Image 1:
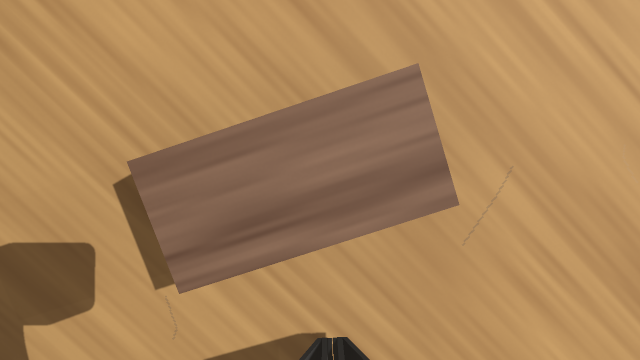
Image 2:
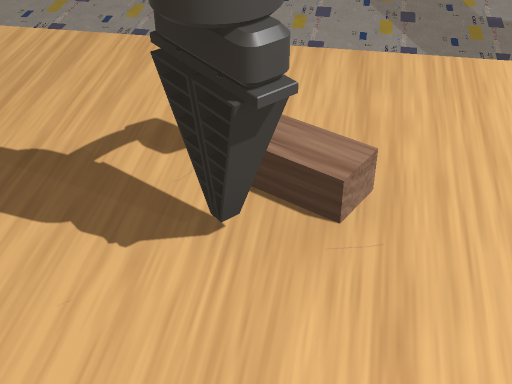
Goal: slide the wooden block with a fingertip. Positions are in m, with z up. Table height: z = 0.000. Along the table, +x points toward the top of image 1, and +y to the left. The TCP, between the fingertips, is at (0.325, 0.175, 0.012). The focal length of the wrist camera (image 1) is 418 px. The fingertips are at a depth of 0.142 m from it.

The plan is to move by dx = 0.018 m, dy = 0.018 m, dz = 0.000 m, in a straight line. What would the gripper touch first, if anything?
Nothing

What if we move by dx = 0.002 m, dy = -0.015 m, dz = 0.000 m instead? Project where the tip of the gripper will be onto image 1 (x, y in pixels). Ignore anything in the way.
(377, 349)
